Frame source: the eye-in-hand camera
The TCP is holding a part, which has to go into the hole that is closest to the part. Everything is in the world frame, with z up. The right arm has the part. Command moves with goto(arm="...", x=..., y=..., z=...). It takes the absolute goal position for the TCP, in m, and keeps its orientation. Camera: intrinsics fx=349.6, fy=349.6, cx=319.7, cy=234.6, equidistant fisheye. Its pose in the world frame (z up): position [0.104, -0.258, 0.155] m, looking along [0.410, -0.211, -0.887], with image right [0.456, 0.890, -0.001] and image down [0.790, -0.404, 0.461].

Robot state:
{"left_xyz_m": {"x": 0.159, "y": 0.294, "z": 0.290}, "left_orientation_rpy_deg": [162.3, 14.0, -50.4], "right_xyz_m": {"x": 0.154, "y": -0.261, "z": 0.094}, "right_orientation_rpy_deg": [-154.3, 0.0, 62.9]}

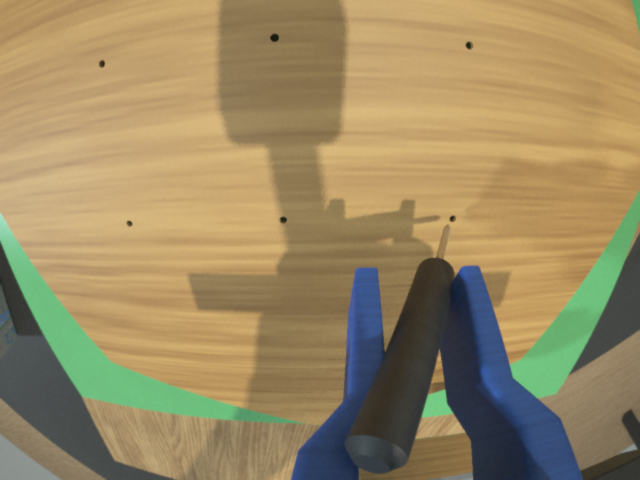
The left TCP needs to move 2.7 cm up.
goto(arm="left", x=0.159, y=0.294, z=0.317)
